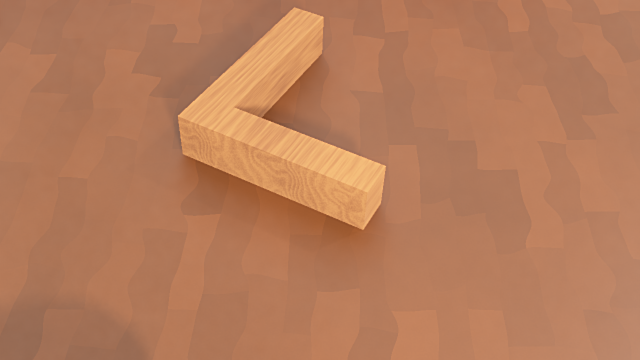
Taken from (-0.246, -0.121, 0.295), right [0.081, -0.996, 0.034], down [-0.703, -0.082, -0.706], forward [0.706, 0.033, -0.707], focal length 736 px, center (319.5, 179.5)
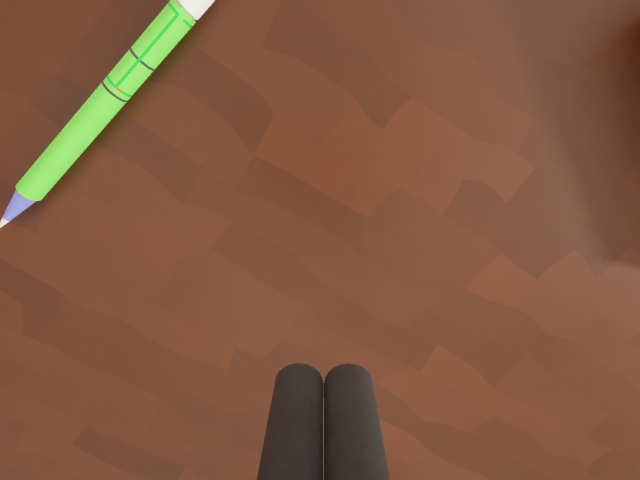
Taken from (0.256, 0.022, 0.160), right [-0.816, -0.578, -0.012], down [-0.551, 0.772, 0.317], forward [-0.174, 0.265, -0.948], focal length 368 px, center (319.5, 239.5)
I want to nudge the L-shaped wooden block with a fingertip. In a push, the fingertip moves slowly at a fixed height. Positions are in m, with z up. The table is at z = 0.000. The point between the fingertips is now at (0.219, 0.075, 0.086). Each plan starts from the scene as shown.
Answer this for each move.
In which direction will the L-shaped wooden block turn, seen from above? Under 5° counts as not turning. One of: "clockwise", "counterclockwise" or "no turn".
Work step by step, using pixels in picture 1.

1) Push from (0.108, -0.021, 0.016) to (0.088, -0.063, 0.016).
Center of mass: (272, 114)
Path: (188, 81) to (252, 107)
Looking along the push, its line passes 0.002 m right of the center of mass.
That leaves almost no lever to turn it.
Answer: no turn

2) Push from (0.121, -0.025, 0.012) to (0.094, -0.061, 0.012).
Center of mass: (272, 114)
Path: (198, 73) to (250, 105)
Looking along the push, its line passes 0.001 m right of the center of mass.
That leaves almost no lever to turn it.
Answer: no turn

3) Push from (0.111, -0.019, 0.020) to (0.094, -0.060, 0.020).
Center of mass: (272, 114)
Path: (186, 72) to (247, 96)
Looking along the push, its line passes 0.002 m left of the center of mass.
That leaves almost no lever to turn it.
Answer: no turn
